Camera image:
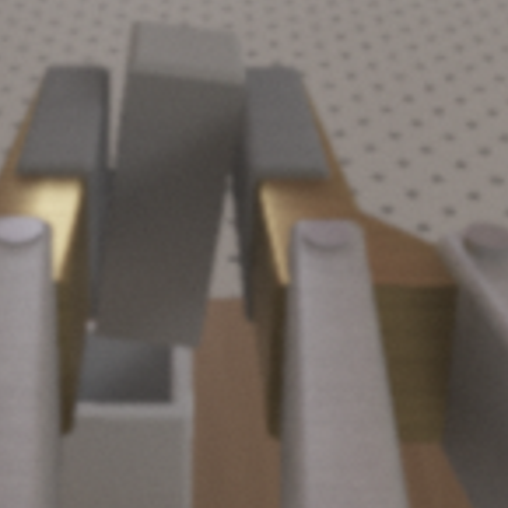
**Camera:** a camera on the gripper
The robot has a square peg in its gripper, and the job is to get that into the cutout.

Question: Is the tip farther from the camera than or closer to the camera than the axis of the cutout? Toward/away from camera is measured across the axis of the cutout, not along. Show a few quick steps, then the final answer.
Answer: Tip at (146, 313), cutout at (122, 365)
Gap along the axis ≈ 13.8 mm
Pushed straight in, it lands at (147, 389)
Its miss has a component of 24.5 px closer to the camera
Scale that way ≈ 4.61 px/mm
Offset = 24.5 / 4.61 = 5.3 mm
So: closer
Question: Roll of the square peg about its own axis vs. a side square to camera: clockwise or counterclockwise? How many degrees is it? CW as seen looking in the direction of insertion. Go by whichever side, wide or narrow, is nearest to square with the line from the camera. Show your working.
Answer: Across its tip, its midline runs from (102, 308) to (190, 318)
Square to the camera, that would run from (103, 306) to (190, 321)
So it's rolled about 4° counterclockwise
So: counterclockwise, 4°
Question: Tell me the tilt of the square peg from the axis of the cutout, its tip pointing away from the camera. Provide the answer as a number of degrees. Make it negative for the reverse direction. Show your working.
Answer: Tip at (146, 313)
30 mm back along its center line: (174, 131)
If it were straight, that would be at (145, 130)
The difference has a component of 0.3 px closer to the camera
At about 3.64 px/mm, that's 0.3 / 3.64 = 0.1 mm
Its upper end leans asin(0.1 / 30) = 0° that way
So: 0
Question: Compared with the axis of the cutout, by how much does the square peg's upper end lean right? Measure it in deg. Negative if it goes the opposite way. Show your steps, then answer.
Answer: Tip at (146, 313)
30 mm back along its center line: (174, 131)
If it were straight, that would be at (145, 130)
The difference has a component of 28.5 px right
At about 7.5 px/mm, that's 28.5 / 7.5 = 3.8 mm
Its upper end leans asin(3.8 / 30) = 7° that way, so its tip points left
So: 7
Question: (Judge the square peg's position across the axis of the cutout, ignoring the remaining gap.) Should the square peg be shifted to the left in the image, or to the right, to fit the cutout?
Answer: It should be shifted to the left.
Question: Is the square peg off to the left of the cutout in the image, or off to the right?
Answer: It's off to the right.
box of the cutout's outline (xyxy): [67, 331, 172, 402]
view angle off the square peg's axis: 52°
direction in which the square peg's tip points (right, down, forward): [-0.12, 0.92, 0.38]
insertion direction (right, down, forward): [0.01, 0.92, 0.38]
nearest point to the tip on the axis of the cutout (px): (120, 291)
